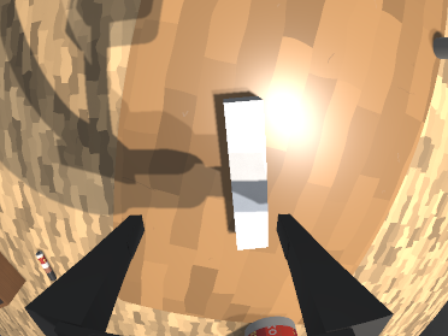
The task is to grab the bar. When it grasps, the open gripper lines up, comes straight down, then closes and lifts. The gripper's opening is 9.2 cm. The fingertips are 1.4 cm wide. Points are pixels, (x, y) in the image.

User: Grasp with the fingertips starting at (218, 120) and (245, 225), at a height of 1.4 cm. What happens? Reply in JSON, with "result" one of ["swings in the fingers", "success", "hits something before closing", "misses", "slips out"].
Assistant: {"result": "hits something before closing"}
